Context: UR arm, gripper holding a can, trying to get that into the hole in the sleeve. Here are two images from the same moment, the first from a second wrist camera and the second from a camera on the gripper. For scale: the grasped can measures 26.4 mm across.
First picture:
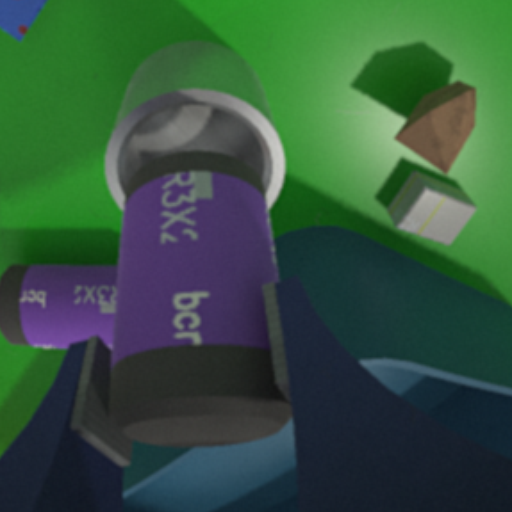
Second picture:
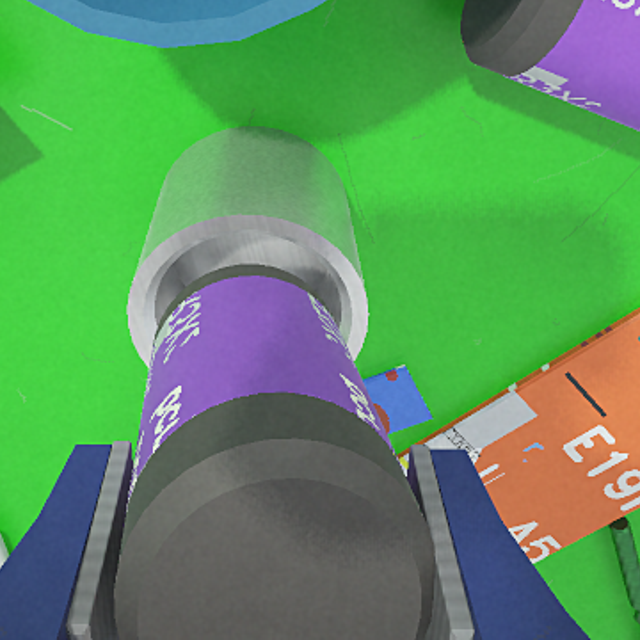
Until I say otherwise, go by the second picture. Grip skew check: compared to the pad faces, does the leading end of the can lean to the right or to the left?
left
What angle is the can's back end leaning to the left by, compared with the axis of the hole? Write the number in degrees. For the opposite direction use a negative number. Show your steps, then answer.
Leading end at (246, 348)
30 mm back along its center line: (264, 481)
If it were straight, that would be at (235, 548)
The difference has a component of 24.5 px to the right
At about 9.76 px/mm, that's 24.5 / 9.76 = 2.5 mm
Its back end leans asin(2.5 / 30) = 5° that way, so its leading end points to the left
Answer: -5
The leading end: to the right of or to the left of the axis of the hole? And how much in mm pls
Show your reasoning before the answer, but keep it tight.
Leading end at (246, 348), hole at (247, 319)
Gap along the axis ≈ 6.6 mm
Pushed straight in, it lands at (247, 318)
Its miss has a component of 0.1 px to the left
Scale that way ≈ 6.57 px/mm
Offset = 0.1 / 6.57 = 0.0 mm
Answer: 0.0 mm
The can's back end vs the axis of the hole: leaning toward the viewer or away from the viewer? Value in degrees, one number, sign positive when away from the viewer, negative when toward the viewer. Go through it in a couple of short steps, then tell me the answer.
If it were straight, the can would be seen about 41° from end-on
It's seen about 25° from end-on
Its back end leans 41 - 25 = 16° toward the viewer, so its leading end points away from the viewer
Answer: -16
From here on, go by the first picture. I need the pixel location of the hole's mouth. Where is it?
(194, 172)
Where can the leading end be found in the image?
(194, 191)
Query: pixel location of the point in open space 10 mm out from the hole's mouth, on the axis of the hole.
(194, 200)
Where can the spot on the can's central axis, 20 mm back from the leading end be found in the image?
(197, 281)
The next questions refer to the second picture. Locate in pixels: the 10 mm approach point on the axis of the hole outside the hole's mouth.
(245, 366)
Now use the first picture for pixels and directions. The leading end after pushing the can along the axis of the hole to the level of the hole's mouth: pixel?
(195, 173)
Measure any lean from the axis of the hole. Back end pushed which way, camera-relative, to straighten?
Toward the camera.
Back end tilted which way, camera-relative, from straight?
Away from the camera.
